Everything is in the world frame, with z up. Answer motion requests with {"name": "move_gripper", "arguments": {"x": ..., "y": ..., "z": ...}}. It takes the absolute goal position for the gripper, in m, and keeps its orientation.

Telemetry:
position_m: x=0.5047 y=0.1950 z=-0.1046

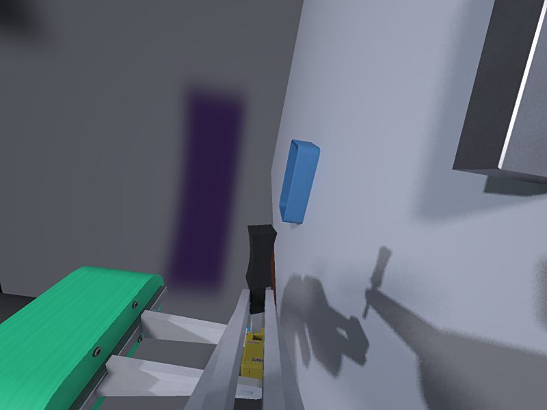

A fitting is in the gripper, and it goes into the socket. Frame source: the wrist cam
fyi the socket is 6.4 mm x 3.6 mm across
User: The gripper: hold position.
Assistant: {"name": "move_gripper", "arguments": {"x": 0.5047, "y": 0.1950, "z": -0.1046}}
